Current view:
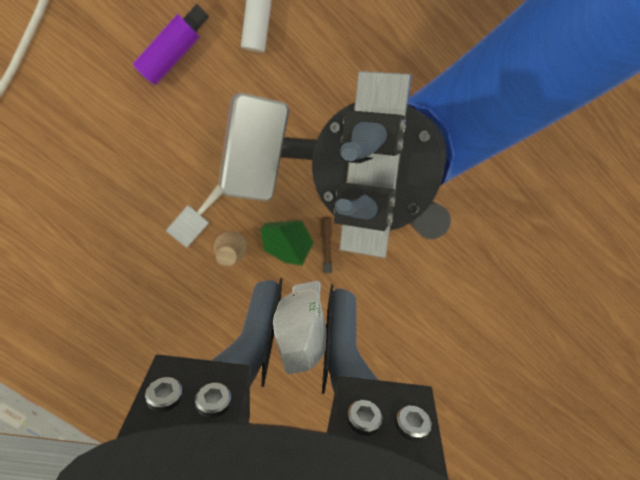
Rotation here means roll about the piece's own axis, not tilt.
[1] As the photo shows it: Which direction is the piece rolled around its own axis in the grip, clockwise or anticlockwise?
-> Anticlockwise
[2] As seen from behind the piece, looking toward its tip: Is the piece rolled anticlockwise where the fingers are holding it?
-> Yes
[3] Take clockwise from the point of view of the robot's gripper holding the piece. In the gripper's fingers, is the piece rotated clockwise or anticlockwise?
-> Anticlockwise
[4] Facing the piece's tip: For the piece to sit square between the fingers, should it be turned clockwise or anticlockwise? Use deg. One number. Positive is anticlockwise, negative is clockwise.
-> 19
